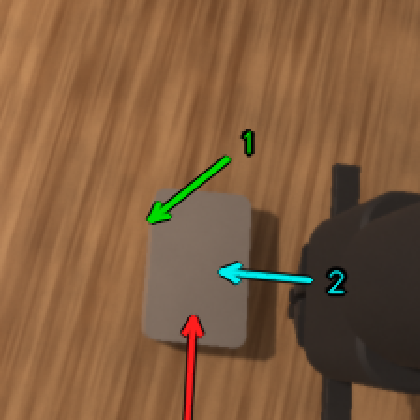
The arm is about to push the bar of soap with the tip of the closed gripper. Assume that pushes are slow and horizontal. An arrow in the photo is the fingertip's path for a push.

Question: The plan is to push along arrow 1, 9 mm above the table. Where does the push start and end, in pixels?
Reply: From [227, 159] to [151, 219]

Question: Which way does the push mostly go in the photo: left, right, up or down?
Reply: left

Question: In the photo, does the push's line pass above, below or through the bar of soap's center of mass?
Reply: Above it

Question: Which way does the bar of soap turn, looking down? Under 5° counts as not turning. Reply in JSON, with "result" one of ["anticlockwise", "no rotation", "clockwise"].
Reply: {"result": "anticlockwise"}
